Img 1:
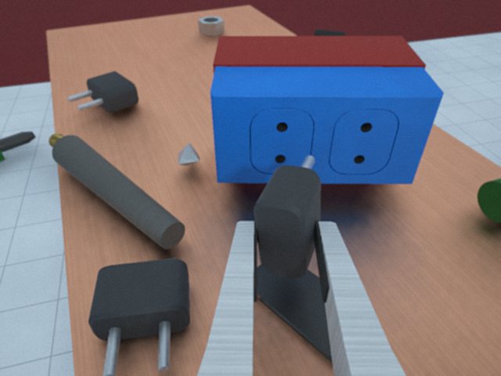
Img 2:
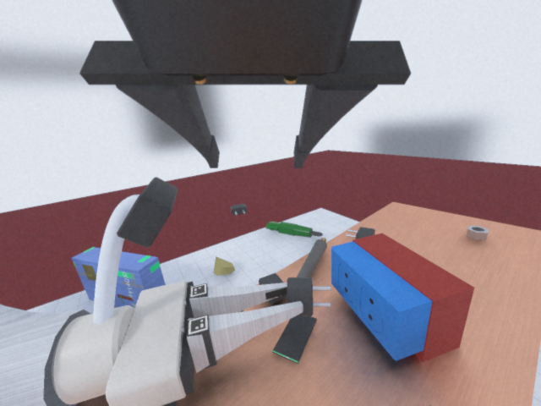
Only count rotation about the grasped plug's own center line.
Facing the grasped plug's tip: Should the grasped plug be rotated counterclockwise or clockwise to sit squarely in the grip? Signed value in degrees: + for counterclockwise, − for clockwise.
6.2
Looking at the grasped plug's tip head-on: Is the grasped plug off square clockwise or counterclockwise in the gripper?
Clockwise
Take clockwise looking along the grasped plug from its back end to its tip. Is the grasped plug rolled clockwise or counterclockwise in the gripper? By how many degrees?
Counterclockwise, 6.2°
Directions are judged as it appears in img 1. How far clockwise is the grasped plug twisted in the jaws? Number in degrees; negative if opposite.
-6.2
